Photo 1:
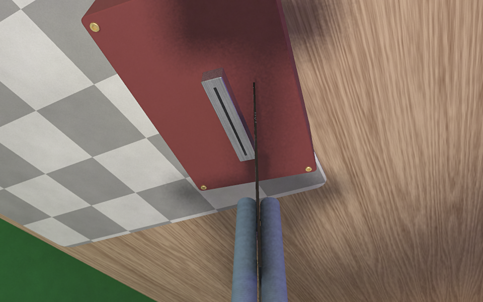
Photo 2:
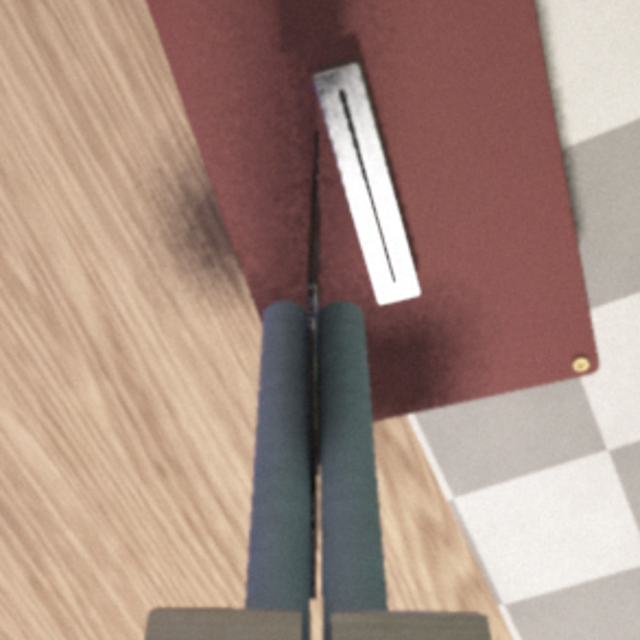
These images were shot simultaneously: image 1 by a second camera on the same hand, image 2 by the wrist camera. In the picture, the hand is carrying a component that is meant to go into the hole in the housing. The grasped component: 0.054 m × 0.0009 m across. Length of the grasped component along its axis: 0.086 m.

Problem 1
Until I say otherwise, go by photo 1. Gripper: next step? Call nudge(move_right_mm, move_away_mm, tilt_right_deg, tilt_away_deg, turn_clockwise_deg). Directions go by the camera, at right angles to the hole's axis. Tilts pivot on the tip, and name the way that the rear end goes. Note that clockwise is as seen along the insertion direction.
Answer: nudge(-12.5, 9.9, -1, -5, -15)
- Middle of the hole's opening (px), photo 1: (232, 124)
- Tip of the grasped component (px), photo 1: (254, 121)
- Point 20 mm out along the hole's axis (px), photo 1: (230, 150)
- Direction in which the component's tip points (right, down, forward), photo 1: [0.00, -0.79, 0.61]
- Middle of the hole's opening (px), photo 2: (369, 191)
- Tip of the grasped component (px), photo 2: (317, 236)
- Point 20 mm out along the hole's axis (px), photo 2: (375, 224)
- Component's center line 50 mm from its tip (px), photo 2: (315, 331)
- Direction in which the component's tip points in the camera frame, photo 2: [0.06, -0.30, 0.95]
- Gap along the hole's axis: 7.0 mm
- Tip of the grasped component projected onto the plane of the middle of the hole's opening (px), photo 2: (317, 224)
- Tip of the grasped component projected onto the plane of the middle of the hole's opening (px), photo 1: (254, 112)
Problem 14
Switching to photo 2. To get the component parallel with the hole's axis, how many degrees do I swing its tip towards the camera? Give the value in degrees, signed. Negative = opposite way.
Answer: 5
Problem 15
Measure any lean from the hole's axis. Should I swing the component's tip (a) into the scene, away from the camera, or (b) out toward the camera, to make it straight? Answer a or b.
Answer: b
